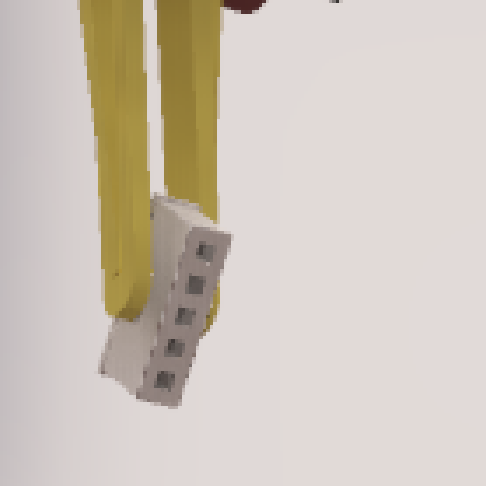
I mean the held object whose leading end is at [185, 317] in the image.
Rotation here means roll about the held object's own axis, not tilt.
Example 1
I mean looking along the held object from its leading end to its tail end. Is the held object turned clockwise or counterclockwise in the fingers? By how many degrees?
counterclockwise, 1 degree
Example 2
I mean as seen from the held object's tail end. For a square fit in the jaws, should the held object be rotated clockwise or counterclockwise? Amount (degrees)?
counterclockwise, 1 degree
